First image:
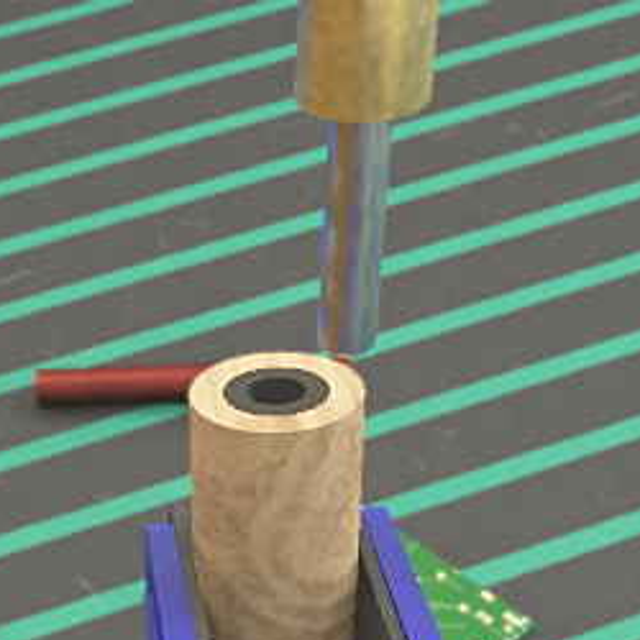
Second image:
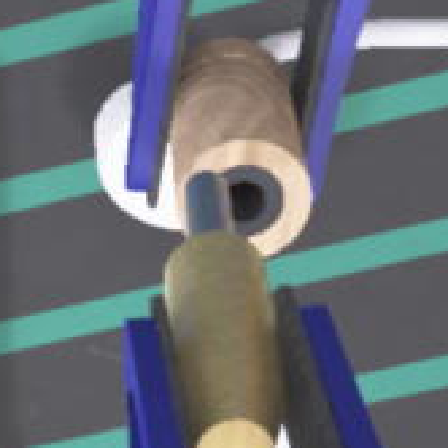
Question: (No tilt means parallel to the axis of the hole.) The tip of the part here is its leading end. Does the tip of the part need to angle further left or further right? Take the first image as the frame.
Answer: Further right

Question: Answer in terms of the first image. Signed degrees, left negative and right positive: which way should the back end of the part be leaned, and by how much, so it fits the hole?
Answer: -2°

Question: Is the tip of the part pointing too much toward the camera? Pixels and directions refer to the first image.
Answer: No

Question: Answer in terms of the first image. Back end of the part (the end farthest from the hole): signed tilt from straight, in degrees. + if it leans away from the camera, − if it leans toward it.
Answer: -2°

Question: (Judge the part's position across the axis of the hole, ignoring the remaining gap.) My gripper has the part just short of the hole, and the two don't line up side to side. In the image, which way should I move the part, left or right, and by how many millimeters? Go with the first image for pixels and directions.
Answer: Left, 4.8 mm

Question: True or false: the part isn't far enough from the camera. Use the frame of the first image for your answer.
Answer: True

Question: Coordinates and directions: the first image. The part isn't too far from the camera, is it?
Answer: No, it isn't.

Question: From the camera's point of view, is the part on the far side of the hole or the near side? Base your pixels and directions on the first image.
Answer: The near side
